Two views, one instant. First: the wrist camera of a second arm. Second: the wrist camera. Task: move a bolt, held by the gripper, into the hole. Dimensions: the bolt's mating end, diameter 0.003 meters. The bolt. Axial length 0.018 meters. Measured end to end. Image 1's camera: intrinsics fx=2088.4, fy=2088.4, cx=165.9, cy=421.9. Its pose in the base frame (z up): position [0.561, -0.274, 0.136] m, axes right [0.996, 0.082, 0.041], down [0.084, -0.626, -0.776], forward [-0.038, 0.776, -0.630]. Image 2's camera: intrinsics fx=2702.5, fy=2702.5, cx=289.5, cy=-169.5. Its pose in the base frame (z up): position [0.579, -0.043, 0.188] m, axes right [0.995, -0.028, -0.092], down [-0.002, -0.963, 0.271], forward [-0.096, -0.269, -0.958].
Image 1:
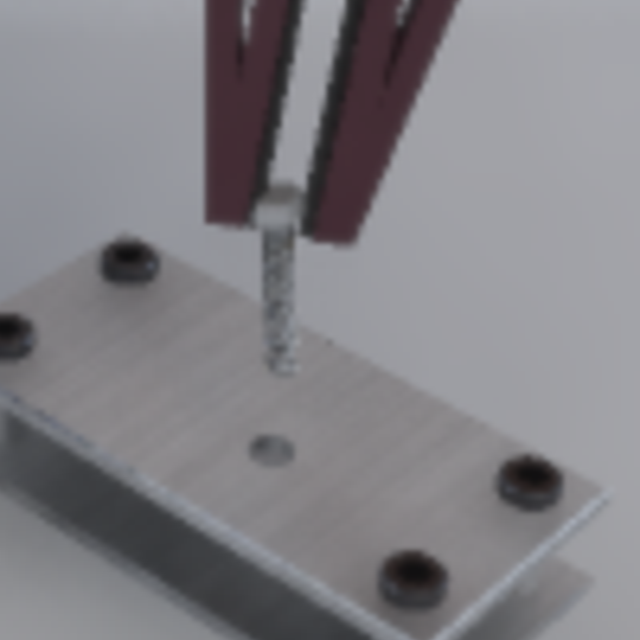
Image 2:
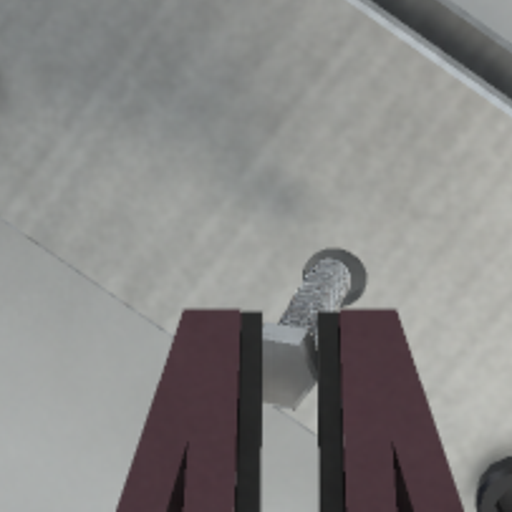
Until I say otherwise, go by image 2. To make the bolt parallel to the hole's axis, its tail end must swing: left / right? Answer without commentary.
right
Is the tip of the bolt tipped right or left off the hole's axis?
right
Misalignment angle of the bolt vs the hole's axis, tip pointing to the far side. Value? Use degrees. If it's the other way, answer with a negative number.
5
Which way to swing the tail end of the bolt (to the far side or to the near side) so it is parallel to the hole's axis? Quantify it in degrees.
5° to the far side
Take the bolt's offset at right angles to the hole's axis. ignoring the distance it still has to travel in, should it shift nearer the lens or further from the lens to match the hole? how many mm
further from the lens, 3 mm
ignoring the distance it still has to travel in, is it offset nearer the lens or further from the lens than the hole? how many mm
nearer the lens, 3 mm
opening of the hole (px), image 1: (271, 450)
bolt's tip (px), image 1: (281, 368)
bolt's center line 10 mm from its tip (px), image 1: (278, 272)
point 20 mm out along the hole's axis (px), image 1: (288, 273)
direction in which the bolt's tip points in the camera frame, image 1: [0.06, 0.84, 0.54]
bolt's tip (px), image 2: (330, 278)
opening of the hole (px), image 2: (334, 278)
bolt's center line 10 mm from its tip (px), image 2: (301, 329)
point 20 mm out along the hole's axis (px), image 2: (310, 412)
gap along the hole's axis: 7 mm
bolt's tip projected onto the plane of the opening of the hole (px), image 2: (337, 235)
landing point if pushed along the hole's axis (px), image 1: (275, 428)
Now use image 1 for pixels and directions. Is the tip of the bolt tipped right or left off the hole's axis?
right
